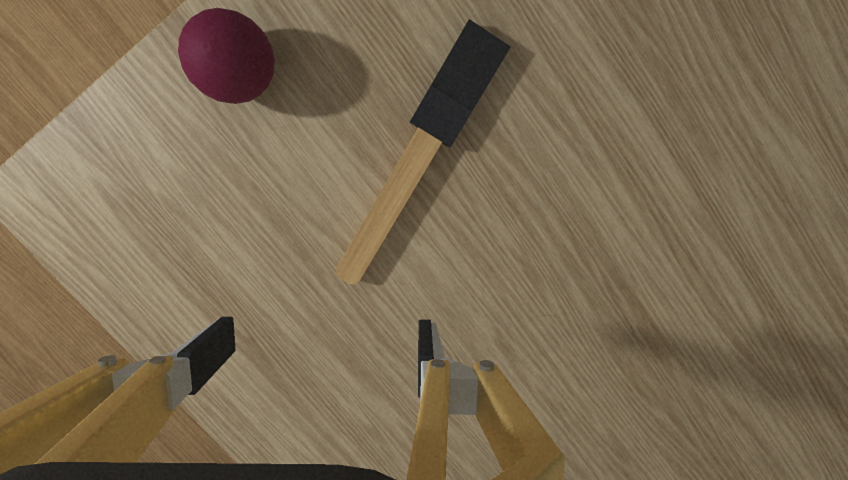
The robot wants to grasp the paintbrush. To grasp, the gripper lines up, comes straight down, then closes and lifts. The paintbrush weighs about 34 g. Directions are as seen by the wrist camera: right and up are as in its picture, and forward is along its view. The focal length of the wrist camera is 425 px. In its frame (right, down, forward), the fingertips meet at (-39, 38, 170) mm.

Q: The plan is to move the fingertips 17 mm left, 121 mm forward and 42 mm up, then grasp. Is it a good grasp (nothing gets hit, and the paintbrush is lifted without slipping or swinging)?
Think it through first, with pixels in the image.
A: Open fingertips: (289, 232) and (396, 234)
Their height above the table: 6 mm
Way in: clear.
The fingers overlap it by 6 mm from their tips.
Width at the pads: 33 mm
Once gripped, the pads press on it head-on.
Weight: about 34 g
Center of mass: (422, 148), 67 mm horizontally from the middle of where it's gripped
The pads can hold that.
Answer: Yes.
